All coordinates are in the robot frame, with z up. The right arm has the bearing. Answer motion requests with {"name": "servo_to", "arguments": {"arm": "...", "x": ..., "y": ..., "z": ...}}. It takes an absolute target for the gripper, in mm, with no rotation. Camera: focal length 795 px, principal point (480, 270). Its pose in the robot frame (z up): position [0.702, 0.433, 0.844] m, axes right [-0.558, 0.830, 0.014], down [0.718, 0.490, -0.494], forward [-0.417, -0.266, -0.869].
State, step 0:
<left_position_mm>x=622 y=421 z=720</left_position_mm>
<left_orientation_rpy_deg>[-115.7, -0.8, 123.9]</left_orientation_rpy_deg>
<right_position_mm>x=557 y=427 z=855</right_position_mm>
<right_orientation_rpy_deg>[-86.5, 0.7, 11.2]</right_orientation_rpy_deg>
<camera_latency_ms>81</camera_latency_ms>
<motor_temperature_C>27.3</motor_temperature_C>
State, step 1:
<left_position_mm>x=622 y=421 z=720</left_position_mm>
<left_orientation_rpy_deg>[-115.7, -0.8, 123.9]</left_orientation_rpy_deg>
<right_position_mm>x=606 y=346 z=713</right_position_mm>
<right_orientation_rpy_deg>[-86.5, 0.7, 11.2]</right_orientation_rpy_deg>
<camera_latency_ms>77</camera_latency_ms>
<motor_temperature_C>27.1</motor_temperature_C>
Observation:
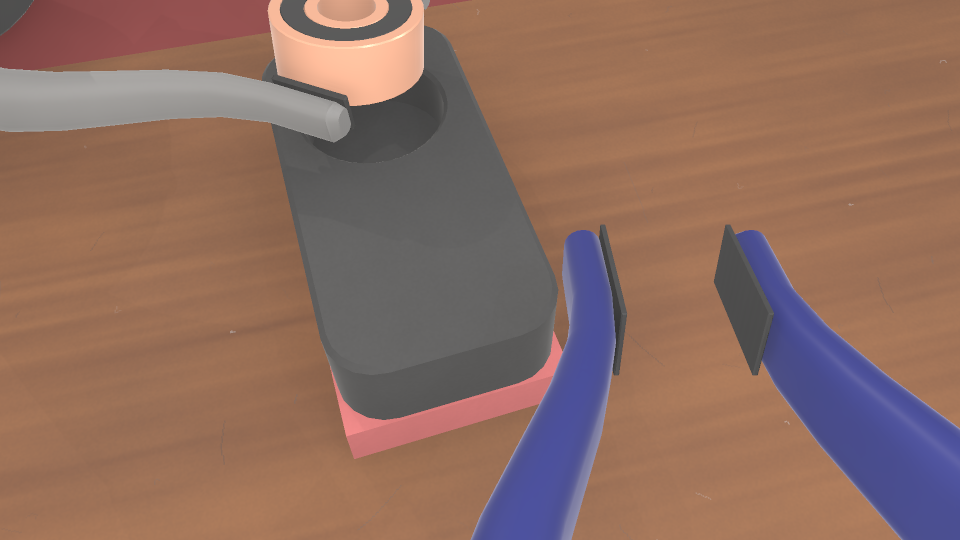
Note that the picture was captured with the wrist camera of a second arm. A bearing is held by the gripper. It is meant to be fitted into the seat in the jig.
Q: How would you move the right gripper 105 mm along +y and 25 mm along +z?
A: {"name": "servo_to", "arguments": {"arm": "right", "x": 606, "y": 451, "z": 738}}
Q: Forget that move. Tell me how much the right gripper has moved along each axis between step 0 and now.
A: x=49 y=-81 z=-142
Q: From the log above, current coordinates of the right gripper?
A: x=606 y=346 z=713
